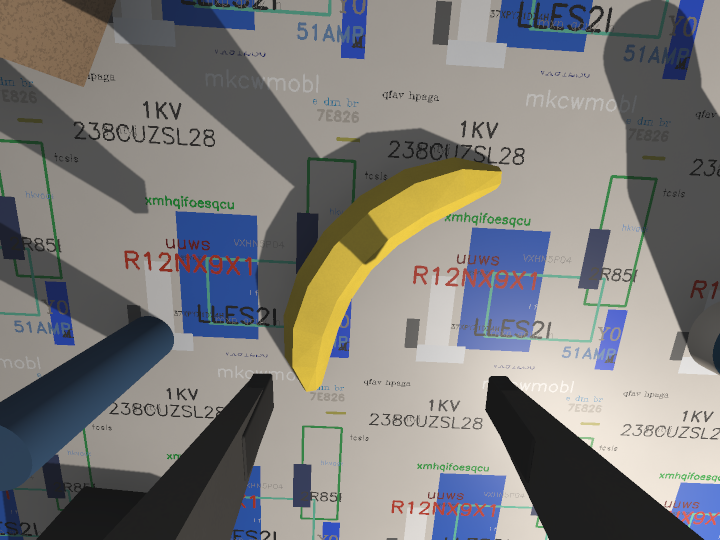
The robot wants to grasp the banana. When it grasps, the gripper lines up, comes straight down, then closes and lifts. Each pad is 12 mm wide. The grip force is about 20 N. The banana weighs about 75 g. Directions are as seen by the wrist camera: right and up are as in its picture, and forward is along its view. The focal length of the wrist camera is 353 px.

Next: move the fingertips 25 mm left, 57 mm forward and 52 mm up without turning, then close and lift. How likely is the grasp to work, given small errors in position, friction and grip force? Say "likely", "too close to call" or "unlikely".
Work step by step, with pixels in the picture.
Open fingertips: [253, 255] and [400, 258]
Their height above the table: 6 mm
Way in: clear.
The fingers overlap it by 21 mm from their tips.
Width at the pads: 43 mm
Once gripped, the pads press on it about 5° from head-on.
Weight: about 75 g
Center of mass: [360, 261], 6 mm horizontally from the middle of where it's gripped
The pads can hold that.
Answer: likely
